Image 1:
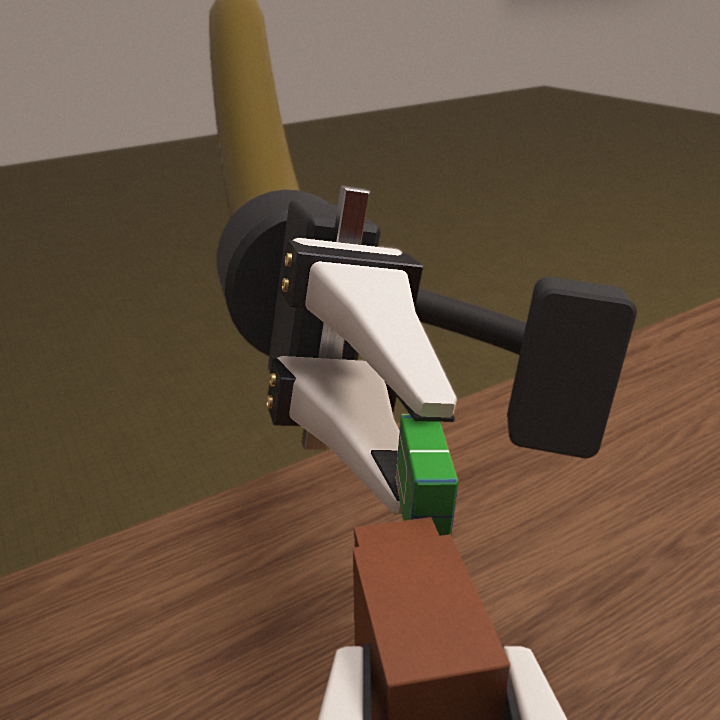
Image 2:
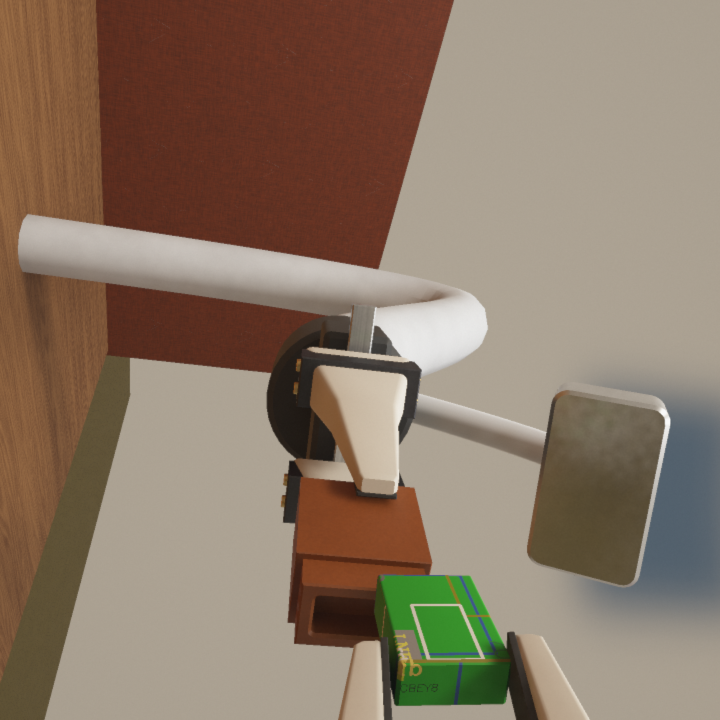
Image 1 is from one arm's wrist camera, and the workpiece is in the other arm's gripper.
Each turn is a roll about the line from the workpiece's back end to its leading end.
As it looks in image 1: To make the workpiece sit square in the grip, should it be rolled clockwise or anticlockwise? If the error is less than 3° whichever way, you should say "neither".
clockwise
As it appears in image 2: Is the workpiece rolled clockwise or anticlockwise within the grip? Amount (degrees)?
clockwise, 7.8°
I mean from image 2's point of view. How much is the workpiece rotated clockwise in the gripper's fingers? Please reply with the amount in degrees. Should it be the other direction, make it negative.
7.8
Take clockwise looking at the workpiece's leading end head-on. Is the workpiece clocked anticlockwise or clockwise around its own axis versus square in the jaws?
anticlockwise
